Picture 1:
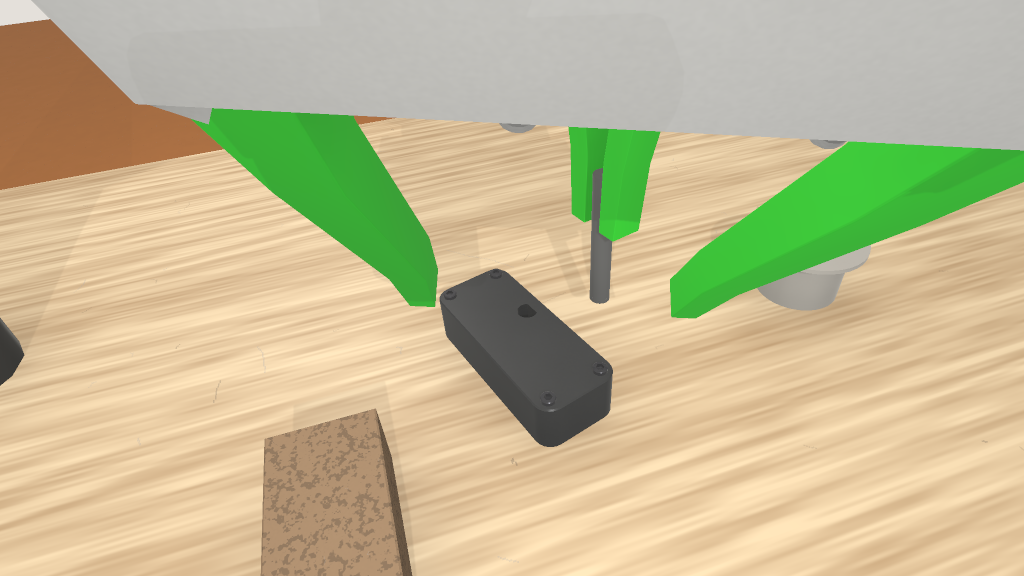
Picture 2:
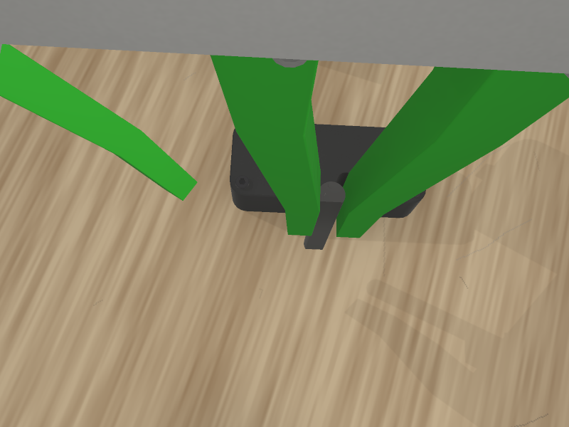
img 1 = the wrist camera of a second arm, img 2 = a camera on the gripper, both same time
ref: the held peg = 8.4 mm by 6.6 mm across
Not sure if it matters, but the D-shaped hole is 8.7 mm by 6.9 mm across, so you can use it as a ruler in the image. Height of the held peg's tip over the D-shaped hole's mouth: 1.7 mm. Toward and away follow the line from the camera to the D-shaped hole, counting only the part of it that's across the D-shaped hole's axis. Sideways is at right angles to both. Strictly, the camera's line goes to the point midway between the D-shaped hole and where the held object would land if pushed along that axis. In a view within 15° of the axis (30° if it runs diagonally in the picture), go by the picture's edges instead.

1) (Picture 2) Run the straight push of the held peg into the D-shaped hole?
Not yet. Shift the held peg 3.5 mm right and 31.1 mm away from the camera. Then push it straight in.
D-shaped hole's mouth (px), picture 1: [527, 310]
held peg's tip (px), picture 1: [599, 297]
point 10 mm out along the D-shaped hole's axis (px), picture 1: [526, 292]
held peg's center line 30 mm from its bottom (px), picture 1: [601, 239]
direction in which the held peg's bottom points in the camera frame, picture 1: [0.06, 0.77, 0.63]
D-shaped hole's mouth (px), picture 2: [346, 181]
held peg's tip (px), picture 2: [314, 243]
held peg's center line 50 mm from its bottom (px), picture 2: [328, 203]
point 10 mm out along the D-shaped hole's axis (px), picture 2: [350, 173]
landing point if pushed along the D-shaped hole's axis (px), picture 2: [313, 244]
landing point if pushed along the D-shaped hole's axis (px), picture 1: [599, 300]
